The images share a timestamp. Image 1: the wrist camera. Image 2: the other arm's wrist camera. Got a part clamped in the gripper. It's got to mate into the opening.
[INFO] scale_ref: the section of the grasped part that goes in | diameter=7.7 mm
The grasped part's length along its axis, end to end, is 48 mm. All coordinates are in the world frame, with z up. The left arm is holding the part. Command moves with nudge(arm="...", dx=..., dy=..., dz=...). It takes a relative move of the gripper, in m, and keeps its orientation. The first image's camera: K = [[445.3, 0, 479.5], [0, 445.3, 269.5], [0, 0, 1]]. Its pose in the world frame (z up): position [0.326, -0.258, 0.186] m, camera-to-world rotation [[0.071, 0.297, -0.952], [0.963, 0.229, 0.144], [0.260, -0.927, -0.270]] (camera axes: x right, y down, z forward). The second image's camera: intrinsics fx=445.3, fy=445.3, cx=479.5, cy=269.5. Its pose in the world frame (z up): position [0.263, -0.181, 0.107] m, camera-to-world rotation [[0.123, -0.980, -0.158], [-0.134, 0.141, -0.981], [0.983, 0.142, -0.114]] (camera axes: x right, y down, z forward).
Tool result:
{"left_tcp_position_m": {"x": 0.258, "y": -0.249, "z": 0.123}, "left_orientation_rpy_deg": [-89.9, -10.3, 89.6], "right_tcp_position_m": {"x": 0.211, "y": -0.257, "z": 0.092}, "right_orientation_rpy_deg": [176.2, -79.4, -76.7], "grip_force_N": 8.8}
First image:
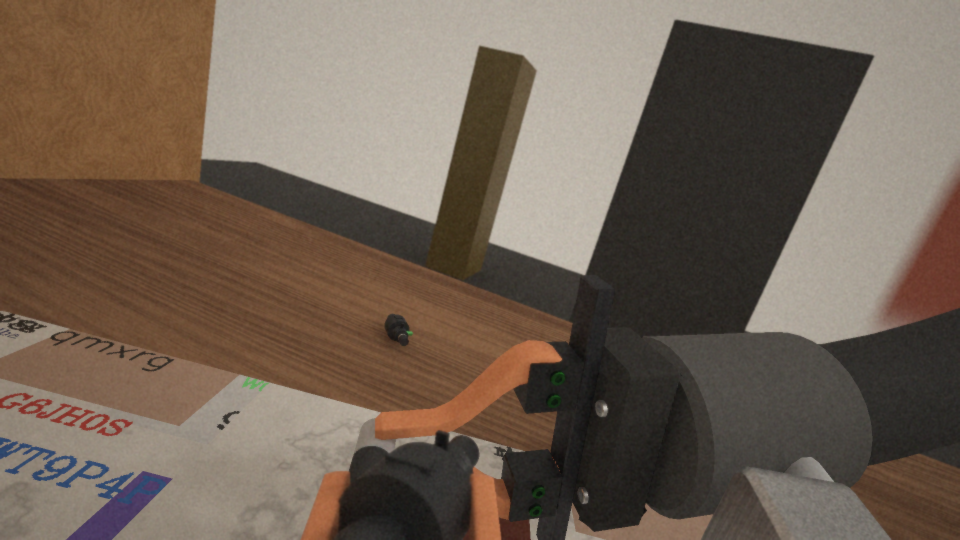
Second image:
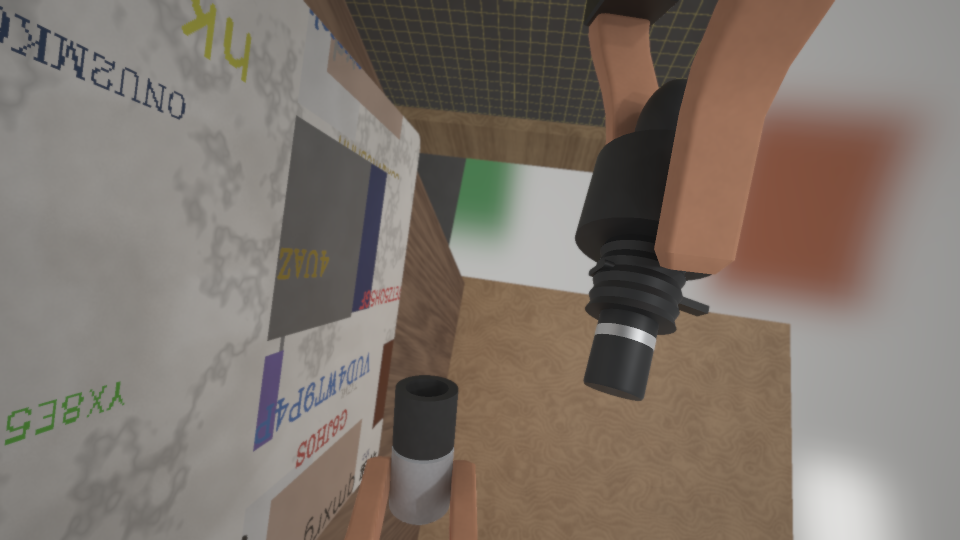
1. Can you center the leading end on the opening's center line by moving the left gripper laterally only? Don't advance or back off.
nudge(arm="left", dx=-0.001, dy=-0.019, dz=-0.029)
